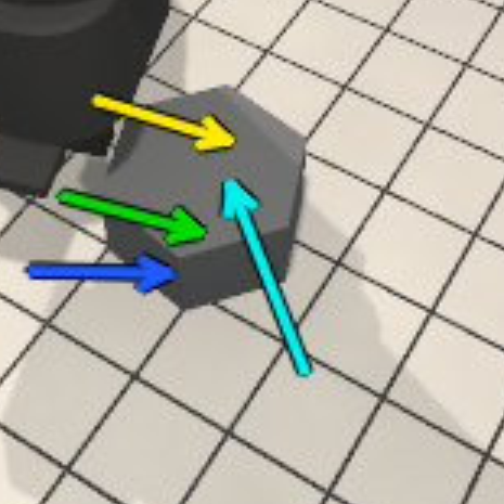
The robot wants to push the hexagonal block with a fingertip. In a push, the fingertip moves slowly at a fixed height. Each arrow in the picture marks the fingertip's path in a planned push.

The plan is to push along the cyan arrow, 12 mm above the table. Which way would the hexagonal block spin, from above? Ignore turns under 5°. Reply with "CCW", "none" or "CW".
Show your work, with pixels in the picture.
The push goes from (304, 370) to (231, 185).
In the picture, it goes mostly up.
The center of mass is at (206, 194). Projected to the push's height, it's at (206, 202).
The push's line passes right of the center of mass.
Pushing up, right of the center of mass, turns it counterclockwise.
Answer: CCW
